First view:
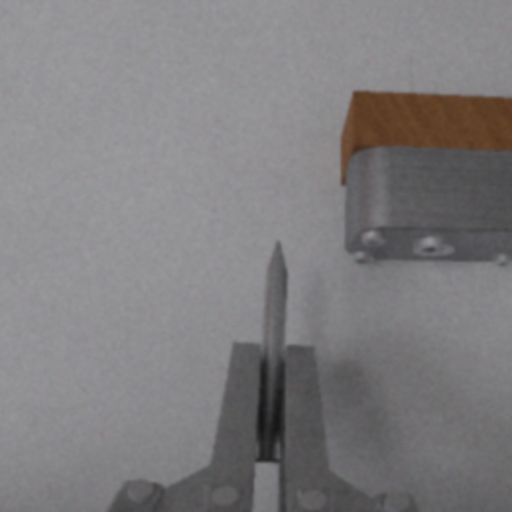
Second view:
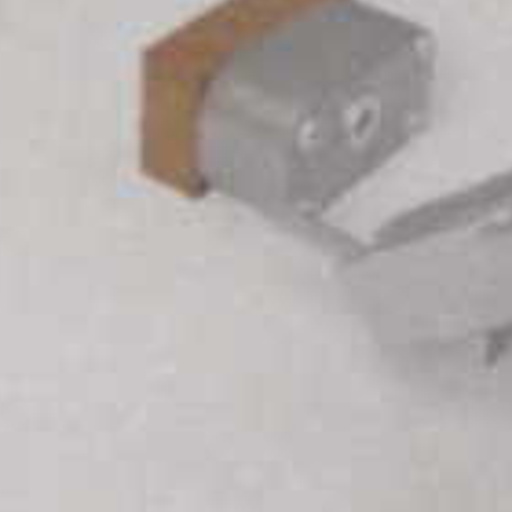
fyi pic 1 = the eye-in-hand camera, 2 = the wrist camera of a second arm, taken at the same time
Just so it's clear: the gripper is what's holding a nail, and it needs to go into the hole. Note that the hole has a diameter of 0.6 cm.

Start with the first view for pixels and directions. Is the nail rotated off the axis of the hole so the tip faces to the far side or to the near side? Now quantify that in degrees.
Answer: 0 deg

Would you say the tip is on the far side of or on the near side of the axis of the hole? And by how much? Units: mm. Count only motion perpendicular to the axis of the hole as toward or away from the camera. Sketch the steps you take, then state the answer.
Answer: The first view: tip at x=278, y=240, hole at x=434, y=250
The second view: tip at x=239, y=197, hole at x=364, y=123
Let g be the gap along the axis, d the offset away from the first view's camera, and s the offset to the right in the first view
s ≈ -39.0 mm
In the first view it looks -3.6 mm out along the axis: 0.96 g + 0.26 d + 0.03 s = -3.6
In the second view it looks 21.2 mm across the axis (down is positive): 0.69 d - 0.72 s = 21.2
Solving: g = 0.2 mm, d = -10.0 mm
Answer: 10.0 mm to the near side

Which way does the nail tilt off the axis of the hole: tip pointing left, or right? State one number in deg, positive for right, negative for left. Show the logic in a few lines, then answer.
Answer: Tip at x=278, y=240
50 mm back along its center line: x=266, y=447
If it were straight, that would be at x=266, y=447
The difference has a component of 0.0 px right
At about 4.35 px/mm, that's 0.0 / 4.35 = 0.0 mm
Its rear end leans asin(0.0 / 50) = 0° that way
Answer: 0
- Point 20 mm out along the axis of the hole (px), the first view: x=435, y=328
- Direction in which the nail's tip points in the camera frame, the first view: [0.09, -0.90, 0.42]
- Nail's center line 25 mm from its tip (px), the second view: x=356, y=256
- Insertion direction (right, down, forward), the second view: [-0.75, -0.38, 0.54]
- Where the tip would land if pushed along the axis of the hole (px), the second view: x=239, y=197
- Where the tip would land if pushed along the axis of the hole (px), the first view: x=278, y=239
